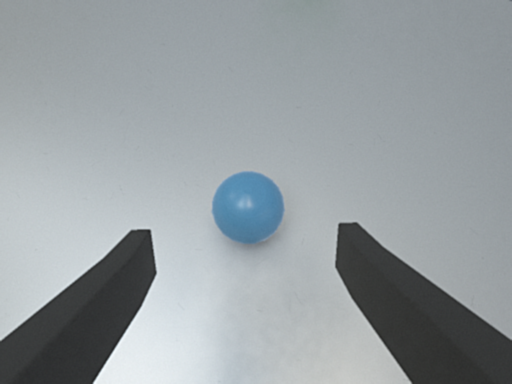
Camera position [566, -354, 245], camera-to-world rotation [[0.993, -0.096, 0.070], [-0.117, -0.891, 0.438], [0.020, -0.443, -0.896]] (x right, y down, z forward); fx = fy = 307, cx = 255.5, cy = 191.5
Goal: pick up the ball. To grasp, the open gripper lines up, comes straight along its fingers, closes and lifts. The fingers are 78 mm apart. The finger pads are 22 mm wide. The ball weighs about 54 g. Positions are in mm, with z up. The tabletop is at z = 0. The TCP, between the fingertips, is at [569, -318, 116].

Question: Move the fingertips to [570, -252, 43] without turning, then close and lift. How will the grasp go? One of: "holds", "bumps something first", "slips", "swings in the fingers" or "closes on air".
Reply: holds
